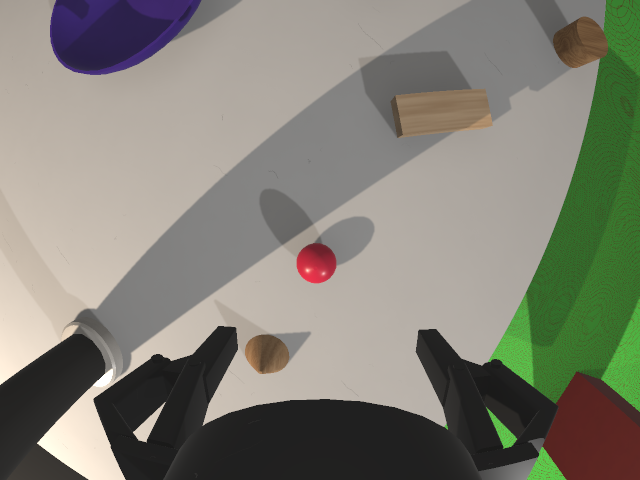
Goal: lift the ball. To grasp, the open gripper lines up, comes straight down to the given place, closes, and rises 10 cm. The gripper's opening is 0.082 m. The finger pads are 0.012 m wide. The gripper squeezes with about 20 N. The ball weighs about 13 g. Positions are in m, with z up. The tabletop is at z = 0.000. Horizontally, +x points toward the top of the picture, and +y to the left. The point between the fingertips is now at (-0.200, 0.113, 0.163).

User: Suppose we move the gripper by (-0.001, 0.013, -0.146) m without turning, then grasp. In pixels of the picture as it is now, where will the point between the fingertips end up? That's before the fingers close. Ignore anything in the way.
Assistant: (313, 265)

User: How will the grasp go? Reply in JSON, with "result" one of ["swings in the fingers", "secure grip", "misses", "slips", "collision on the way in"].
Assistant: {"result": "secure grip"}
